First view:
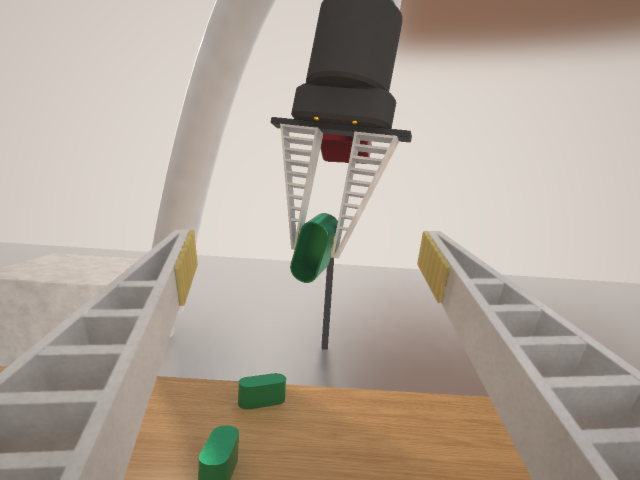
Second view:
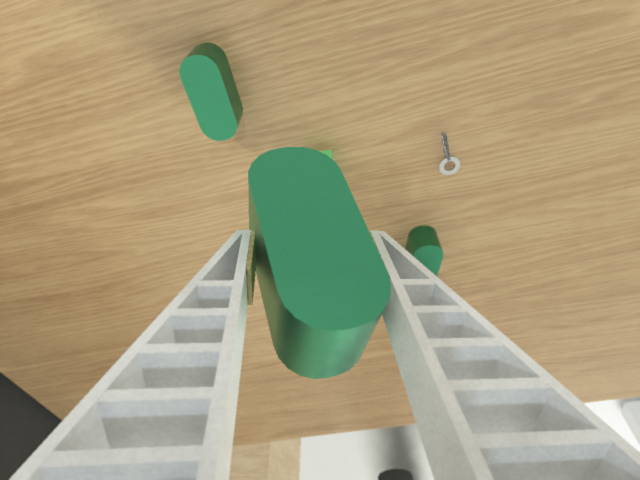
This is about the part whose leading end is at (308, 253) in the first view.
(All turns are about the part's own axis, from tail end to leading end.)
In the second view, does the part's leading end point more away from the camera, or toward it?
away

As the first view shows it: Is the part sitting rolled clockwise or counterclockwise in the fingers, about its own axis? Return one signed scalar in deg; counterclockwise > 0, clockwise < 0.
-13

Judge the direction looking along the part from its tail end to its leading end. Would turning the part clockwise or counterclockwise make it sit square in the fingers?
clockwise
